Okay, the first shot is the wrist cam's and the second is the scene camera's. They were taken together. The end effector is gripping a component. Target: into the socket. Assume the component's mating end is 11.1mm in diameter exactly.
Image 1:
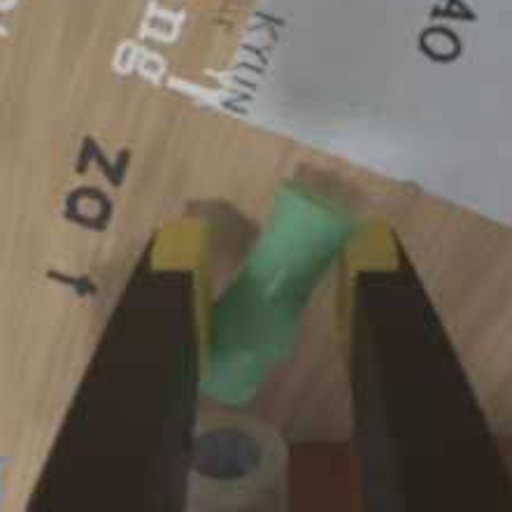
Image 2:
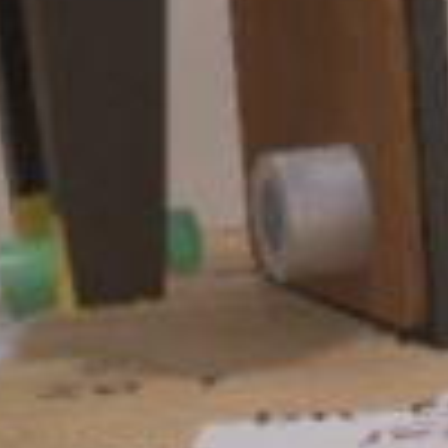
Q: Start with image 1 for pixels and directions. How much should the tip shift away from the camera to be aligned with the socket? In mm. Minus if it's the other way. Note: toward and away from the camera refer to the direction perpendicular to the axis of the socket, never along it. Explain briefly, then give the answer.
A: Image 1: tip at (217, 384), socket at (224, 453)
Image 2: tip at (194, 235), socket at (271, 217)
Let g be the gap along the axis, d the offset away from image 1's camera, and s the offset to the right in image 1
s ≈ -0.5 mm
In image 1 it looks 10.9 mm out along the axis: 0.72 g + 0.7 d = 10.9
In image 2 it looks 1.5 mm across the axis (down is positive): 1.0 d - 0.05 s = 1.5
Solving: g = 13.7 mm, d = 1.5 mm
Answer: -1.5

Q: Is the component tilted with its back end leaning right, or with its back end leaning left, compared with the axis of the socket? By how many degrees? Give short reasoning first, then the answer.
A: Tip at (217, 384)
30 mm back along its center line: (312, 219)
If it were straight, that would be at (208, 209)
The difference has a component of 106.3 px right
At about 7.13 px/mm, that's 106.3 / 7.13 = 14.9 mm
Its back end leans asin(14.9 / 30) = 30° that way, so its tip points left
Answer: Right, 30 degrees

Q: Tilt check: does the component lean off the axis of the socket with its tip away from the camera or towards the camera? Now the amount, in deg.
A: Towards, 10 degrees

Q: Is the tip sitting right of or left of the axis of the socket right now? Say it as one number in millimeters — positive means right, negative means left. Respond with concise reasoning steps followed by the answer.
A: Tip at (217, 384), socket at (224, 453)
Gap along the axis ≈ 13.8 mm
Pushed straight in, it lands at (221, 447)
Its miss has a component of 2.8 px left
Scale that way ≈ 5.98 px/mm
Offset = 2.8 / 5.98 = 0.5 mm
Answer: -0.5
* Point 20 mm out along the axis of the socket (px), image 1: (219, 357)
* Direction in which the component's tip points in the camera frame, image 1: [-0.48, 0.84, 0.25]
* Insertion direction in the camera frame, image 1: [0.00, 0.87, 0.49]
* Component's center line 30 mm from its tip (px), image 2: (27, 278)
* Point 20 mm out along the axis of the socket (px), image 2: (156, 231)
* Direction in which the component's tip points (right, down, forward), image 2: [0.94, -0.24, -0.25]
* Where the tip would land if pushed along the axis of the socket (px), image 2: (273, 225)
